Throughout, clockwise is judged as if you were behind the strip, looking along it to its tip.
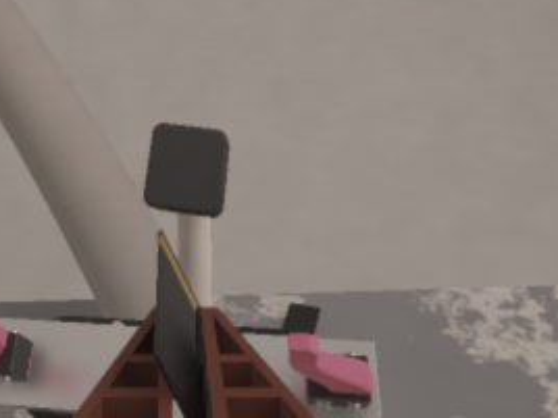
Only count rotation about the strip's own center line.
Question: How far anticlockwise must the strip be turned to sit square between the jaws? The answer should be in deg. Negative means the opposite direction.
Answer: -28

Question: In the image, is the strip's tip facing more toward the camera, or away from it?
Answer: away
